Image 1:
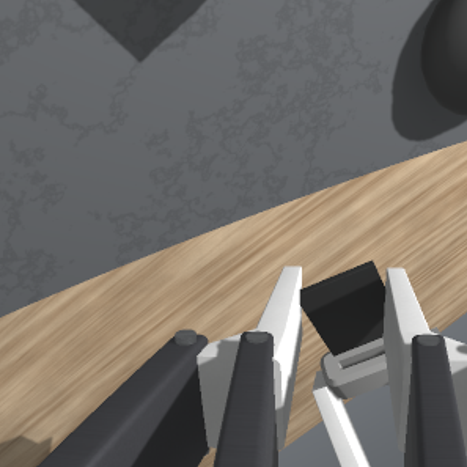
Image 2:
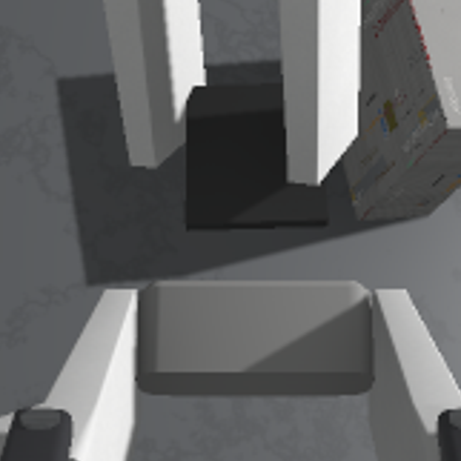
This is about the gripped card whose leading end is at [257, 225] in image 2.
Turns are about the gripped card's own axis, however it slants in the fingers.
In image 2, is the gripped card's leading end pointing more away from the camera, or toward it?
Toward
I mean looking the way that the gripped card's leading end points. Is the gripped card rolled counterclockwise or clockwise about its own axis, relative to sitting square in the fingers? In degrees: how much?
Counterclockwise, 13 deg
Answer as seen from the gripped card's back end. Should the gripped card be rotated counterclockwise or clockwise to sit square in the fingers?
Clockwise
